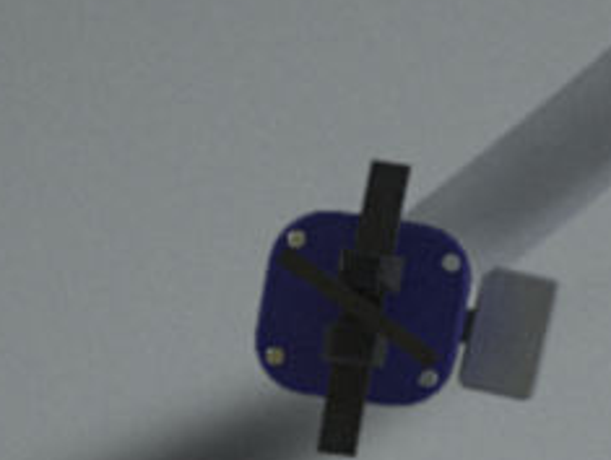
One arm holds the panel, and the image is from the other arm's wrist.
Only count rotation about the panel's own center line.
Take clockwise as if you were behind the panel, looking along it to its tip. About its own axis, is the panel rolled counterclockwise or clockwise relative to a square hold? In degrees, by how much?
27 degrees counterclockwise

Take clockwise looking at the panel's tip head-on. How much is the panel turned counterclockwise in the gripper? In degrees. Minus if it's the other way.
-27

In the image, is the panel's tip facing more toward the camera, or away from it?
Toward

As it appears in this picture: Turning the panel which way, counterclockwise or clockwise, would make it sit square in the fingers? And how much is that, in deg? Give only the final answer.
27 degrees counterclockwise
